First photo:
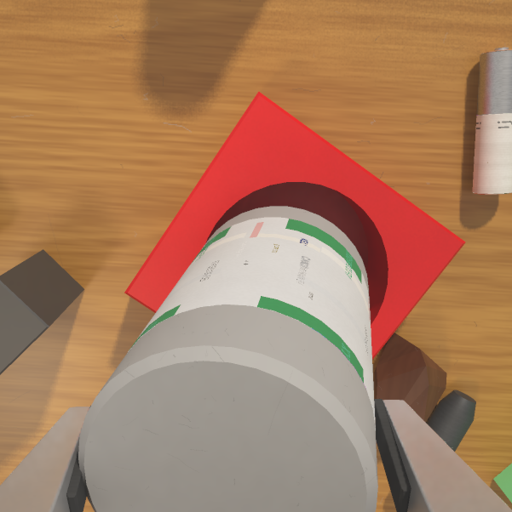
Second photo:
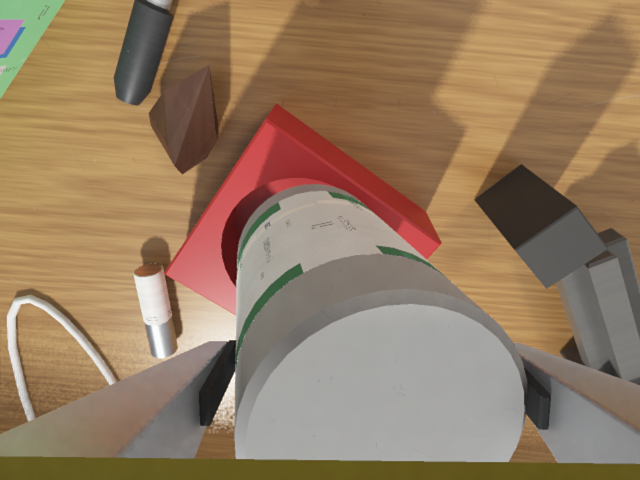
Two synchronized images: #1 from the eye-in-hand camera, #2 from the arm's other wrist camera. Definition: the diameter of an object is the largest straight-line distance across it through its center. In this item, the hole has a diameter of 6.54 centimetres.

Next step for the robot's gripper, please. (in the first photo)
Tilt the grasped part's tail end 10.1° right and 8.0° up in the image, pivoting on its leading end. Move the grasped part 5.3 mm right and 2.7 mm up in the image. Then guide it straight in.
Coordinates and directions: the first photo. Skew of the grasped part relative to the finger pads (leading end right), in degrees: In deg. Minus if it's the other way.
10.4
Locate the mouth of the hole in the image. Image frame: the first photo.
[293, 277]
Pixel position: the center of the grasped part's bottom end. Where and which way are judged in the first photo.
[279, 289]
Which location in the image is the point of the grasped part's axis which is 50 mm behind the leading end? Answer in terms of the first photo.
[259, 356]
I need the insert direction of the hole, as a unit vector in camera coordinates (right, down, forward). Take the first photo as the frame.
[0.01, -0.26, 0.97]
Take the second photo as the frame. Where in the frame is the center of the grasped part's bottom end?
[311, 255]
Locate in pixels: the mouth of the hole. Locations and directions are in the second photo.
[299, 252]
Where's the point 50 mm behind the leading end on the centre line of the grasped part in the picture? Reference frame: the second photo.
[334, 308]
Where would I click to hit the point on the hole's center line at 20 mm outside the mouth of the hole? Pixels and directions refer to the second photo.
[295, 276]
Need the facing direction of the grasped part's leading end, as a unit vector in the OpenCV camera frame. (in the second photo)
[-0.16, -0.29, 0.94]
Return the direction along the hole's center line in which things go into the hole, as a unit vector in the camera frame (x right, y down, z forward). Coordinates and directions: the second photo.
[0.02, -0.42, 0.91]
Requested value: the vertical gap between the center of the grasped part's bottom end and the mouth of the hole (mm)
7.1 mm
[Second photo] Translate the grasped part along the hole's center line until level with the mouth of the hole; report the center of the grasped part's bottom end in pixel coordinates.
[311, 247]
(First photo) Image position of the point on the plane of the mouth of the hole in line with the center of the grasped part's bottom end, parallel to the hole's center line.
[278, 285]
